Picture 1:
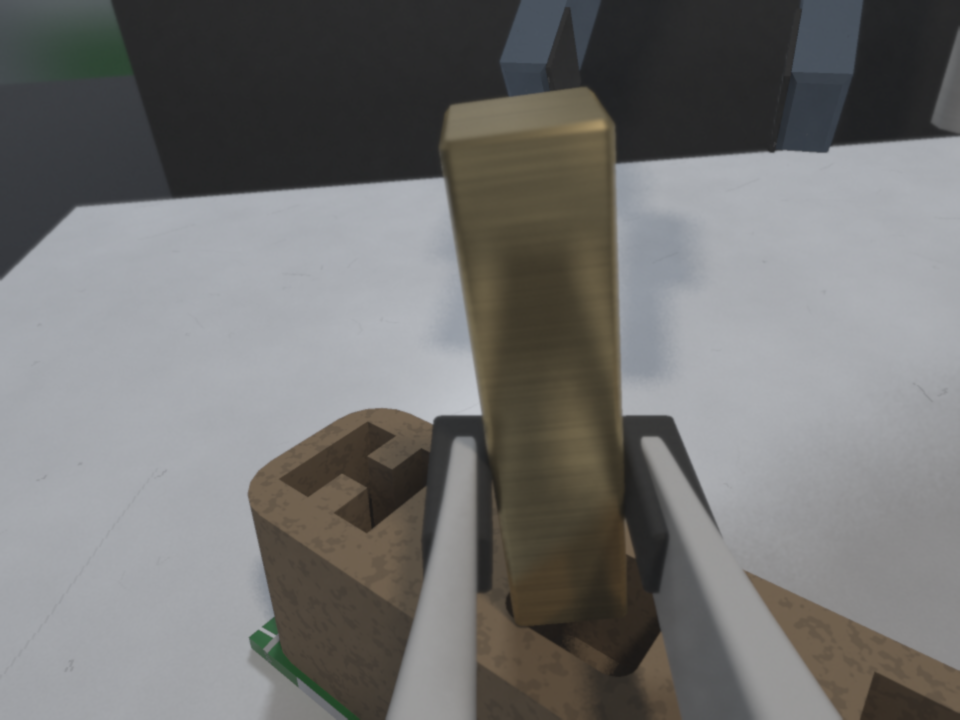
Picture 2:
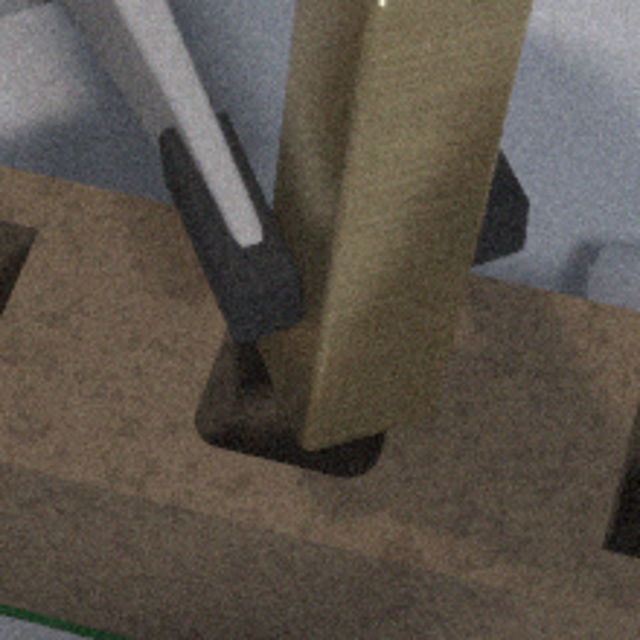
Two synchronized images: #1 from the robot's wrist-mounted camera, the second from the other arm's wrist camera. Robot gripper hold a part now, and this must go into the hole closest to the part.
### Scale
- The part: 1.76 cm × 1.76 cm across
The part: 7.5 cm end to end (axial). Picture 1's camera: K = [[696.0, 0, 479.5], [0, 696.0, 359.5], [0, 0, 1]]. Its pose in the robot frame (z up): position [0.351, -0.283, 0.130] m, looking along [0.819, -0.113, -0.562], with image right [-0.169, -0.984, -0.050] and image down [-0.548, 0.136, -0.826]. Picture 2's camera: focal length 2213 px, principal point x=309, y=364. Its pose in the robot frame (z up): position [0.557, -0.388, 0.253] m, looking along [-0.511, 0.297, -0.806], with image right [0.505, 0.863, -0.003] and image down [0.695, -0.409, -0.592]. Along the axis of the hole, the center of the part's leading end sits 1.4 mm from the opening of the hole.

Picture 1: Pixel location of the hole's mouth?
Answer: x=594, y=596
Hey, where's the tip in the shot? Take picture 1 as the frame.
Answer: x=565, y=579
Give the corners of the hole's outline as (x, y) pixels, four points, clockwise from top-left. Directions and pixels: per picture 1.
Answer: x=569, y=525, x=690, y=586, x=625, y=687, x=495, y=607
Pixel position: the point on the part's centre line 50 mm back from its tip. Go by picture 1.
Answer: x=540, y=314
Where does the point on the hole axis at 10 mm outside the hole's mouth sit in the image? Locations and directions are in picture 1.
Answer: x=599, y=552
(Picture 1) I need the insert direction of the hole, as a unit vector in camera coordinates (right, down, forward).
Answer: [0.00, 0.86, 0.51]
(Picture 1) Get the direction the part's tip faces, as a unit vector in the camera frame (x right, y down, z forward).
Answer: [0.13, 0.84, 0.52]
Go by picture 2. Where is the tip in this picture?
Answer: x=345, y=380
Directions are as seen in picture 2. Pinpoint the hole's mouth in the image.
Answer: x=304, y=382
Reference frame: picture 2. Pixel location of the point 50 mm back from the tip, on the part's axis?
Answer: x=393, y=101
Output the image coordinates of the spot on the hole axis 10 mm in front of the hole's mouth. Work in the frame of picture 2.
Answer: x=302, y=338
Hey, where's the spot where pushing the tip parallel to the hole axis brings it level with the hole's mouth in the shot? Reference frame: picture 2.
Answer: x=345, y=386
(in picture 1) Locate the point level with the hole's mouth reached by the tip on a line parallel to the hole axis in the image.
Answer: x=565, y=585
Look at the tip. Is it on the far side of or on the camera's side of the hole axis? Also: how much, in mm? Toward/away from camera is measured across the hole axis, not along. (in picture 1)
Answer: far side, 1 mm
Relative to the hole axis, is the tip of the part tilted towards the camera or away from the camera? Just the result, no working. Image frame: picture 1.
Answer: away
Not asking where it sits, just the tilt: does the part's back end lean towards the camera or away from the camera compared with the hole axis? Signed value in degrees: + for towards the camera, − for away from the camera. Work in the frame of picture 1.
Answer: 3
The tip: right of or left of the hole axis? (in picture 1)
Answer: left
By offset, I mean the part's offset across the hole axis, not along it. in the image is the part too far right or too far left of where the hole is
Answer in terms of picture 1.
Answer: too far left
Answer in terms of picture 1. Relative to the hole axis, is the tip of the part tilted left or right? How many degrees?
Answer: right, 7 deg
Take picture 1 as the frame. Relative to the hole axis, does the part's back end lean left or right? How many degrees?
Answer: left, 7 deg
